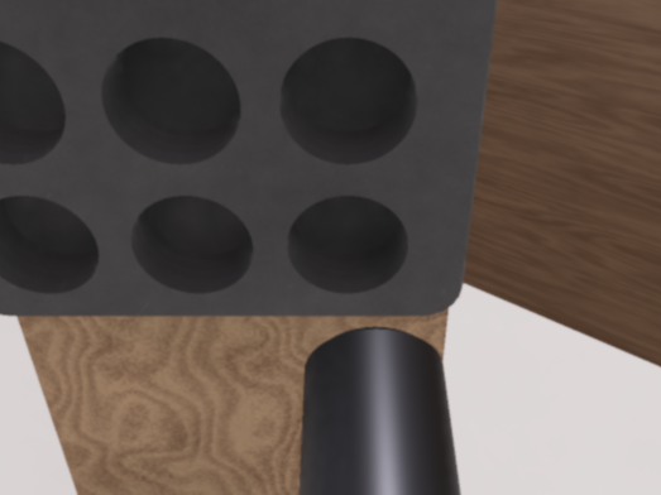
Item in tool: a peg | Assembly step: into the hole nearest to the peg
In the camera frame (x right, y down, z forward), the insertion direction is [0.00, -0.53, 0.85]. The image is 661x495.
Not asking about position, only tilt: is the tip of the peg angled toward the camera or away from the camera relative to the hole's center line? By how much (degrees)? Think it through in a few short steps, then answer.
Tip at (373, 361)
20 mm back along its center line: (378, 473)
If it were straight, that would be at (378, 460)
The difference has a component of 14.8 px away from the camera
At about 4.19 px/mm, that's 14.8 / 4.19 = 3.5 mm
Its rear end leans asin(3.5 / 20) = 10° that way, so its tip points toward the camera
Final answer: toward, 10°
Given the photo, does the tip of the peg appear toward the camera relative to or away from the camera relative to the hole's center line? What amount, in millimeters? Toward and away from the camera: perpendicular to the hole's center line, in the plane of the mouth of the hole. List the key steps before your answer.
Tip at (373, 361), hole at (347, 246)
Gap along the axis ≈ 25.0 mm
Pushed straight in, it lands at (368, 271)
Its miss has a component of 25.6 px away from the camera
Scale that way ≈ 3.9 px/mm
Offset = 25.6 / 3.9 = 6.6 mm
Final answer: away, 6.6 mm
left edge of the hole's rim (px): (287, 248)
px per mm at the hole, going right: 5.0
